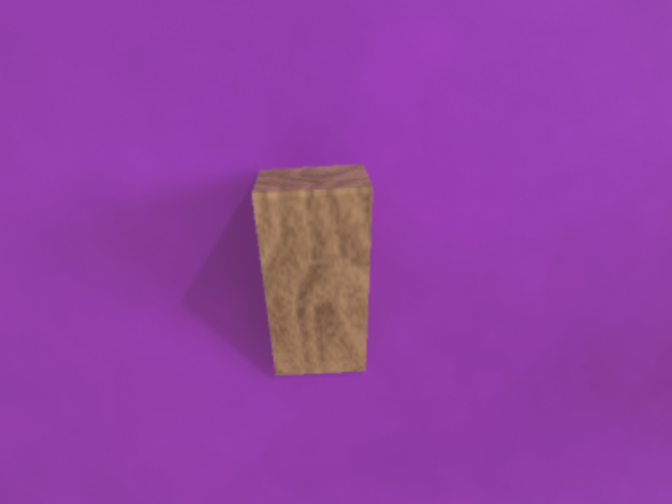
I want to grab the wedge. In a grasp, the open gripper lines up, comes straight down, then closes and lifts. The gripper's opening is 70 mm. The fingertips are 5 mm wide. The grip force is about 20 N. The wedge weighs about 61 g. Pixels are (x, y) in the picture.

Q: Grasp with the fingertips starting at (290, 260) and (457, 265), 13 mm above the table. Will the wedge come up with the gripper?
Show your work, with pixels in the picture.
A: Way in: a finger hits the wedge at (276, 268).
Answer: No
